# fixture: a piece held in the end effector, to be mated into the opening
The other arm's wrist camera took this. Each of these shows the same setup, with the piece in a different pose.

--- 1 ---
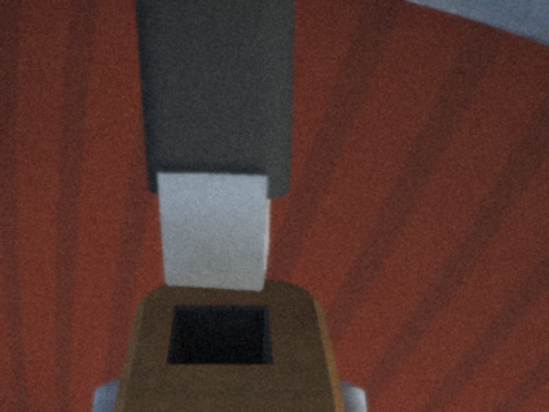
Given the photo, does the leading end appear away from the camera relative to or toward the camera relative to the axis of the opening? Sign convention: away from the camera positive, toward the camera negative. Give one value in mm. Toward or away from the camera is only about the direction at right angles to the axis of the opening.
-2.5
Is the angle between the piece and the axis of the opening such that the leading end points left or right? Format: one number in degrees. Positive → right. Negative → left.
-0.3
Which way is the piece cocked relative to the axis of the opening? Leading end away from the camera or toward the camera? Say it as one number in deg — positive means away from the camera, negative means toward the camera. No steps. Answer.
-2.9
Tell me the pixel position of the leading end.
(220, 267)
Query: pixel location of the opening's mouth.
(220, 332)
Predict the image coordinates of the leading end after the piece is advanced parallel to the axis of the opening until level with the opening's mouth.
(221, 343)

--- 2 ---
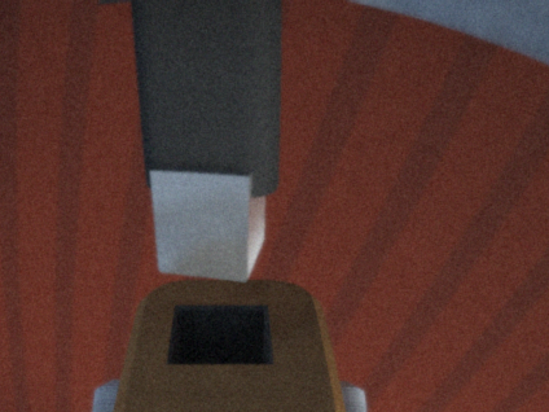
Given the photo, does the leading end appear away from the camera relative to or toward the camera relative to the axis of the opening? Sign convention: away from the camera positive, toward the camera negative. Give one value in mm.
2.0
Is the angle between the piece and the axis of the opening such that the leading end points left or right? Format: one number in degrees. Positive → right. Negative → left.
0.0
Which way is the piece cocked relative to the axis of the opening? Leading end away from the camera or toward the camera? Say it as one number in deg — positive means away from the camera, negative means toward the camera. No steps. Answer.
0.0
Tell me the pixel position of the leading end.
(213, 256)
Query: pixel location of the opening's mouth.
(220, 332)
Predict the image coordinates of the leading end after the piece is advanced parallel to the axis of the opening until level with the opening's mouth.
(215, 324)

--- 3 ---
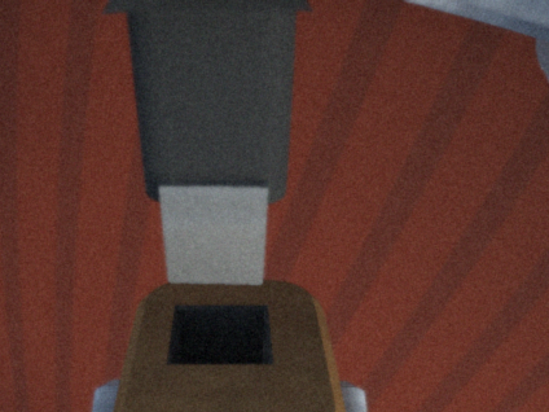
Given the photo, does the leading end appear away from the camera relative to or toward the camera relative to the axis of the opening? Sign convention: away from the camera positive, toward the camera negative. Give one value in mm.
0.2
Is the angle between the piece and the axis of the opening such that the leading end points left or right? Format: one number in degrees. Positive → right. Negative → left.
-0.2
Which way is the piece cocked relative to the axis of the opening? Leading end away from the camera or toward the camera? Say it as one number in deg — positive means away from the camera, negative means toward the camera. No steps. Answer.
9.4
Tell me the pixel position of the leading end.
(217, 256)
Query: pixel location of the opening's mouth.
(220, 332)
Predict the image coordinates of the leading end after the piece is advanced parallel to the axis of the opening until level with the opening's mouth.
(218, 331)

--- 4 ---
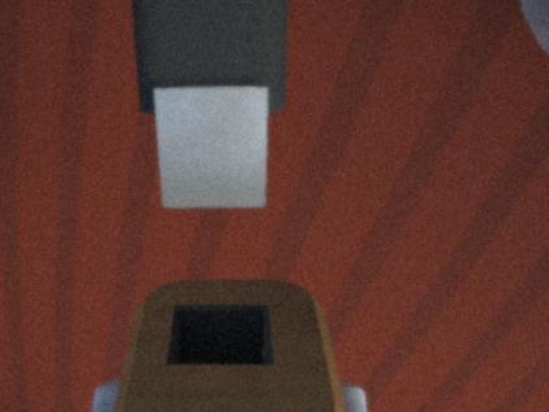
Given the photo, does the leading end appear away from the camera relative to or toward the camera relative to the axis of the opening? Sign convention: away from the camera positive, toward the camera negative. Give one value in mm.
0.5
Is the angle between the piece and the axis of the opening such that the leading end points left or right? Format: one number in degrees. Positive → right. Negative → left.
-0.1
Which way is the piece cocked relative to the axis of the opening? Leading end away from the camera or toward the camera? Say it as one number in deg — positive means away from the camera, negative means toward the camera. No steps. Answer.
-0.1
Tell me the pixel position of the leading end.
(214, 189)
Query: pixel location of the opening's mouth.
(220, 332)
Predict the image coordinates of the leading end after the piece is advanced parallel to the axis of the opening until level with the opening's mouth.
(217, 330)
